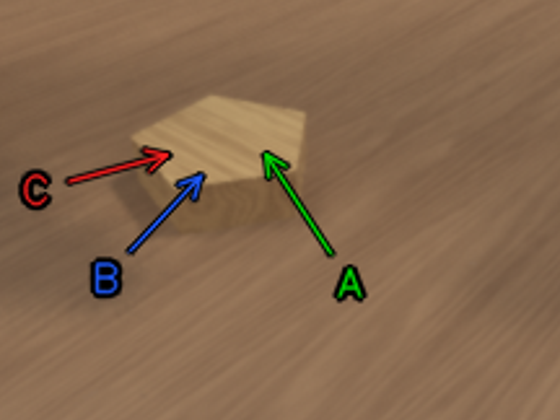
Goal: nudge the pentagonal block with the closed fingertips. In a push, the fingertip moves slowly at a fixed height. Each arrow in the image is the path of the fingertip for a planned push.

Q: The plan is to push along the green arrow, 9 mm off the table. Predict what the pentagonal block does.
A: It slides, and turns counterclockwise by about 45° (seen from above).
